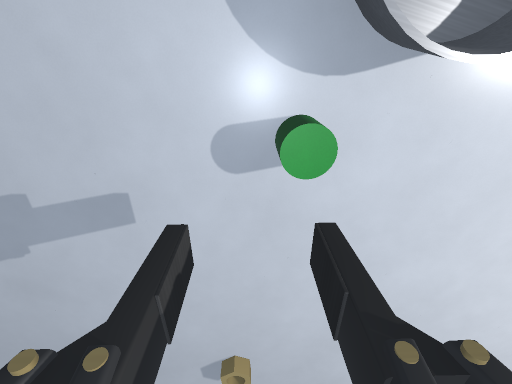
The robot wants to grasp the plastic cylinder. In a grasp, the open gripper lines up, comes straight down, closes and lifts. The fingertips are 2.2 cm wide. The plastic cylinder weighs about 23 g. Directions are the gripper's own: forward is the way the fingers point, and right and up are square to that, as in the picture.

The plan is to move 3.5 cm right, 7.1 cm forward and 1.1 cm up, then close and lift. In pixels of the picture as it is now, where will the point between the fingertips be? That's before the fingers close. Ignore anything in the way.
(302, 164)

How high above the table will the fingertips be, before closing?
0.8 cm

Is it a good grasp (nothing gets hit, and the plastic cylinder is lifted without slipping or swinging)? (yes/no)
yes

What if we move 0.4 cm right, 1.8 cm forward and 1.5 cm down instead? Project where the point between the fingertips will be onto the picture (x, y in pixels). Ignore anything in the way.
(259, 244)

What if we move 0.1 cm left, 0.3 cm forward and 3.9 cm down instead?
(249, 300)

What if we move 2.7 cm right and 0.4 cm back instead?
(316, 249)

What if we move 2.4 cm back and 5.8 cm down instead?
(253, 380)

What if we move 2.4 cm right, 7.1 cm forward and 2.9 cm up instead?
(288, 138)

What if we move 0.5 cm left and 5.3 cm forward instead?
(243, 191)

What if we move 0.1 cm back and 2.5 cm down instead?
(252, 288)

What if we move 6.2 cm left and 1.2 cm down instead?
(117, 268)
